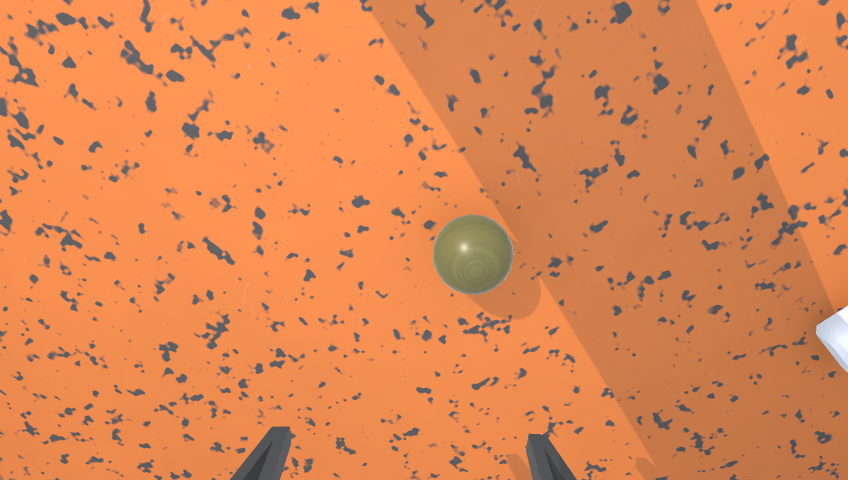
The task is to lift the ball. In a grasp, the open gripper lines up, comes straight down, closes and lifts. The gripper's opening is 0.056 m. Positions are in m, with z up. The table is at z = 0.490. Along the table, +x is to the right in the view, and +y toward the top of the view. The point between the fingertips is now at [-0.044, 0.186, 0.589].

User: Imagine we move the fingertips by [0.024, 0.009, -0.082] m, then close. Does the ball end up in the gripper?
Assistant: Yes.

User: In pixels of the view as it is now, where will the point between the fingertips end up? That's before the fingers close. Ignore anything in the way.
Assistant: [477, 259]
